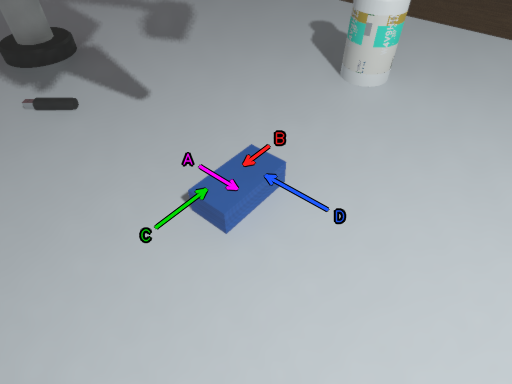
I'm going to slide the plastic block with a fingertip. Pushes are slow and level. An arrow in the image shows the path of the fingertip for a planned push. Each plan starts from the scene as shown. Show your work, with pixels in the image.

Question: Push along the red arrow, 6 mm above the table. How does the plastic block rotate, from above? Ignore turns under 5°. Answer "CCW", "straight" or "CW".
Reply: Center of mass: (239, 185)
Path: (268, 146) to (244, 164)
Looking along the push, its line passes 17 mm right of the center of mass.
Pushing on the right turns it counterclockwise.
Answer: CCW

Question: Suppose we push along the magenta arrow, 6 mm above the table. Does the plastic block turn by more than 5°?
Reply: Center of mass: (239, 185)
Path: (200, 166) to (236, 188)
The line of the push goes through the center of mass.
That leaves almost no lever to turn it.
Answer: No
